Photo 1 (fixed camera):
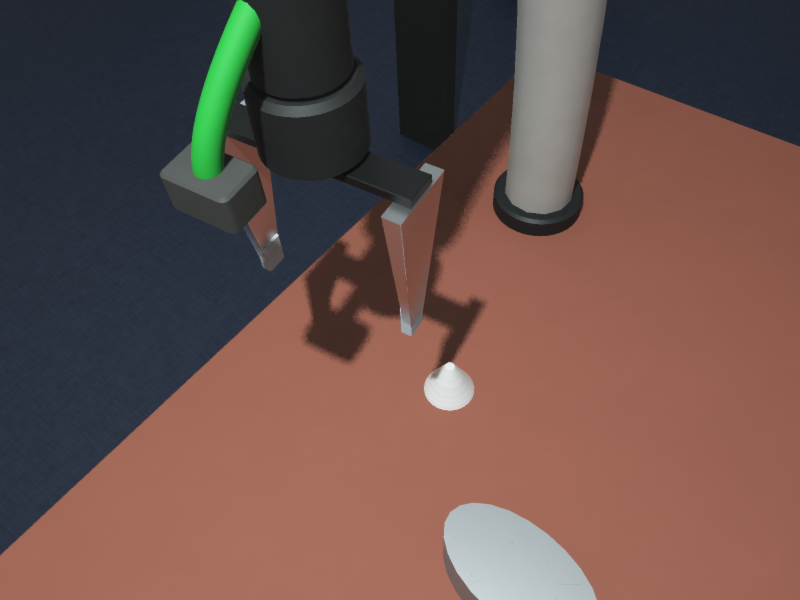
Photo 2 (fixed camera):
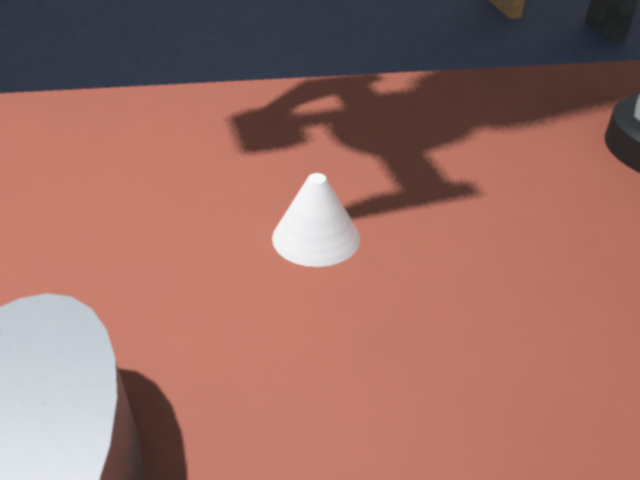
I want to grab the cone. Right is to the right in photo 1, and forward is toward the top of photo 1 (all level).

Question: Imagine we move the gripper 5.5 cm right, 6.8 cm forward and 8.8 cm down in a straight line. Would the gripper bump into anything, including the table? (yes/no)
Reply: no
